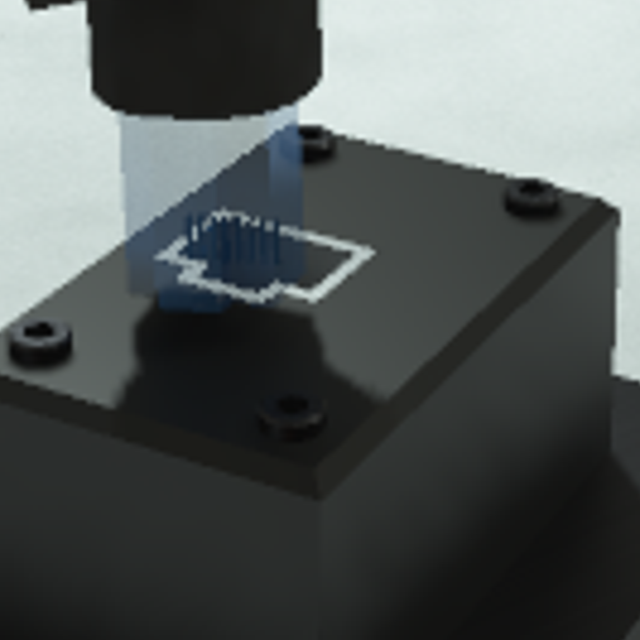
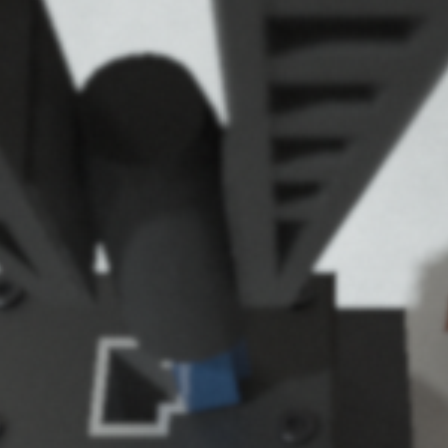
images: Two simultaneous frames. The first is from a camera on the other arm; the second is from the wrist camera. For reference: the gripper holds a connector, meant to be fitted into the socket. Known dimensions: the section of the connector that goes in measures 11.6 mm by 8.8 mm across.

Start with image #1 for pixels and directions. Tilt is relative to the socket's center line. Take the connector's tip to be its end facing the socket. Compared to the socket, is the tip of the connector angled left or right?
Right.
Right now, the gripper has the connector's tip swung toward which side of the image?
Right
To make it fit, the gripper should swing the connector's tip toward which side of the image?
Left
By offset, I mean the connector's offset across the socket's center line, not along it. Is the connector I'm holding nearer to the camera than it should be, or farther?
It's nearer than it should be.
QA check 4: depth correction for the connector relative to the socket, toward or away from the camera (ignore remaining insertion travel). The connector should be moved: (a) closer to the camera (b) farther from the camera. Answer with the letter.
b
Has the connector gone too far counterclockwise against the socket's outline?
Yes
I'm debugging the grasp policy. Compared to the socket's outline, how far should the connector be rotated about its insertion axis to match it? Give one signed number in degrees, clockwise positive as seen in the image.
11°
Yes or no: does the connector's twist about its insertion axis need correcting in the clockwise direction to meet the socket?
Yes
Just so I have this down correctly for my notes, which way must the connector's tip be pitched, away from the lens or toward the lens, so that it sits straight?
Away
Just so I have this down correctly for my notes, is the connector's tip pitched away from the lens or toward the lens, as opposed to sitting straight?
Toward
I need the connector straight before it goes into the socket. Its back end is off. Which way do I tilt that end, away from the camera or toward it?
Toward the camera.
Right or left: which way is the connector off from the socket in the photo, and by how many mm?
Left, 4 mm
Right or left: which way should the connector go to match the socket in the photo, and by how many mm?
Right, 4 mm
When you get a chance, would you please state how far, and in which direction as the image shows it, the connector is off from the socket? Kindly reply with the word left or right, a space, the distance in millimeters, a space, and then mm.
left 4 mm
